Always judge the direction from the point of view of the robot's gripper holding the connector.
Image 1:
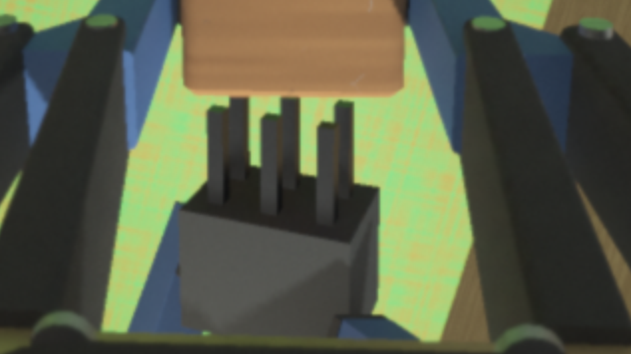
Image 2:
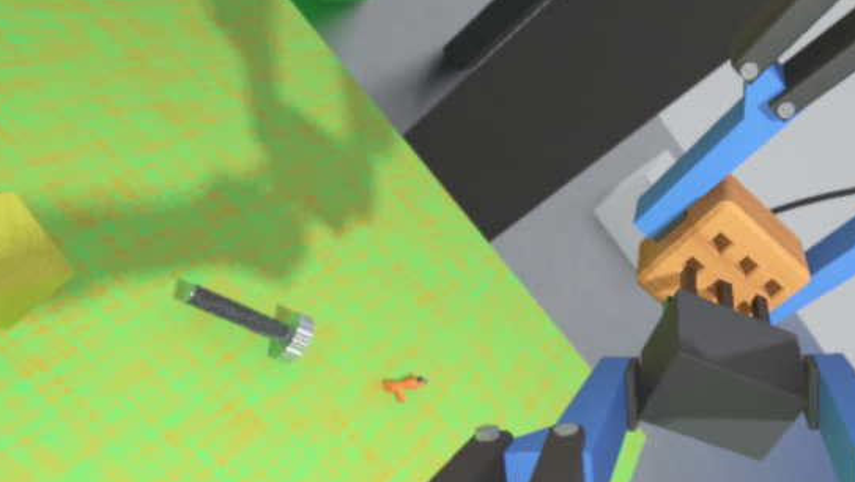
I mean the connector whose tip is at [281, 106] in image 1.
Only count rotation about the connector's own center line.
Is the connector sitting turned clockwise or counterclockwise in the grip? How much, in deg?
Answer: 29° clockwise
